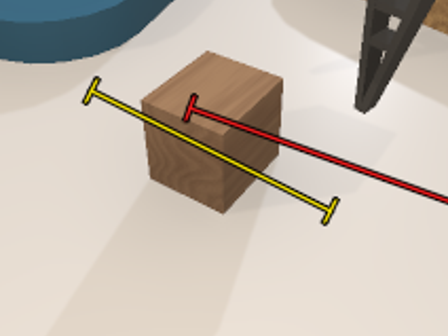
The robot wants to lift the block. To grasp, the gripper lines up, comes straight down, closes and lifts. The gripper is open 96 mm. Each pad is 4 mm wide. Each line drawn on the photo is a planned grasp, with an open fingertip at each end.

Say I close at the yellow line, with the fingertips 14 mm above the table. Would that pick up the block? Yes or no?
Yes
